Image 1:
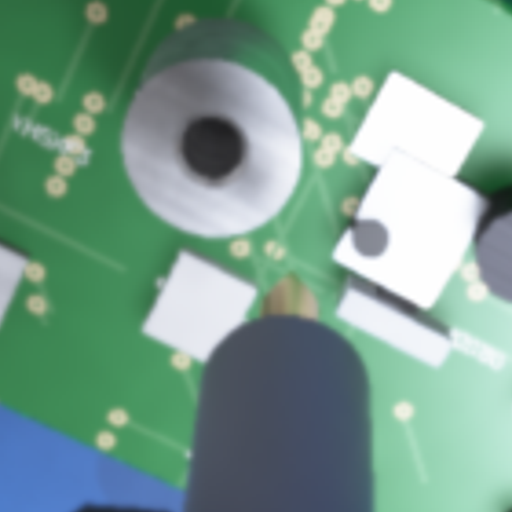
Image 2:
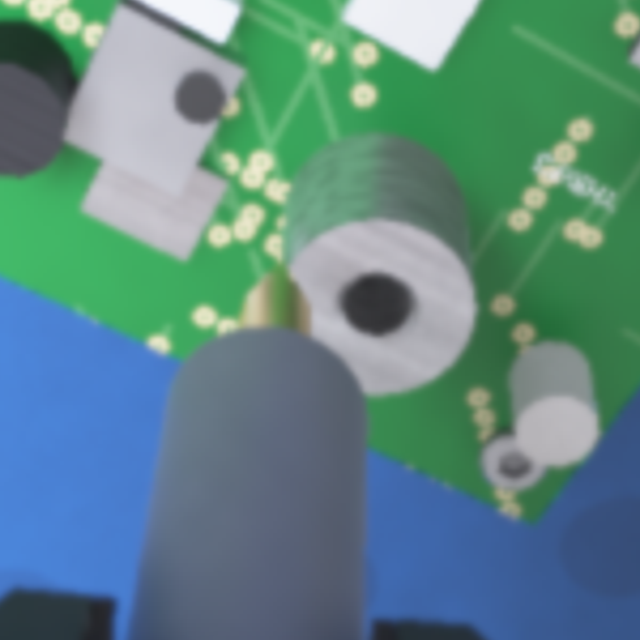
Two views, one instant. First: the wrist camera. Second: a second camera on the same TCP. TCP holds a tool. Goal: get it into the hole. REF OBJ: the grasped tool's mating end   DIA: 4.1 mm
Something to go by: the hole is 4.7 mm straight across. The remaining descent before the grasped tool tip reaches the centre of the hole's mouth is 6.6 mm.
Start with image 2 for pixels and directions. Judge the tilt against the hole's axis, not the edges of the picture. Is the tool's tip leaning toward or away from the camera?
It's leaning away from the camera.
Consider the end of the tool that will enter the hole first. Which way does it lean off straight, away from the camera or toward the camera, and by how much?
Away from the camera, 3.1°
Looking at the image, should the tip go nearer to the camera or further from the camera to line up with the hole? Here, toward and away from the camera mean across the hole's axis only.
Further
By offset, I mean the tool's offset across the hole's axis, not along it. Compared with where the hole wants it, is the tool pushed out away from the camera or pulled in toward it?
Pulled in
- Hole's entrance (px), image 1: x=211, y=150
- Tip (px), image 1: x=291, y=273
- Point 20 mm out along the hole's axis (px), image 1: x=187, y=246
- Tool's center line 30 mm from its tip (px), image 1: x=281, y=487
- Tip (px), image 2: x=281, y=265
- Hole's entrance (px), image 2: x=376, y=310
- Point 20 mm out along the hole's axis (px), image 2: x=380, y=486
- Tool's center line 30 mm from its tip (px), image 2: x=255, y=538
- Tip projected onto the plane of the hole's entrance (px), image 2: x=284, y=213
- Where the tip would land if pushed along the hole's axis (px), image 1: x=295, y=241
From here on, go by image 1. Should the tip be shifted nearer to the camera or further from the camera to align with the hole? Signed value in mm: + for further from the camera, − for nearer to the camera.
-5.6
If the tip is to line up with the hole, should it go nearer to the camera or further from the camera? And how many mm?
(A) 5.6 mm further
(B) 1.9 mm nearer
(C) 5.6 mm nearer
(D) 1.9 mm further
C
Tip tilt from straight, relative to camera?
2.8° toward the camera.
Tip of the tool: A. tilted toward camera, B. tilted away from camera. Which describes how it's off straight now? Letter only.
A
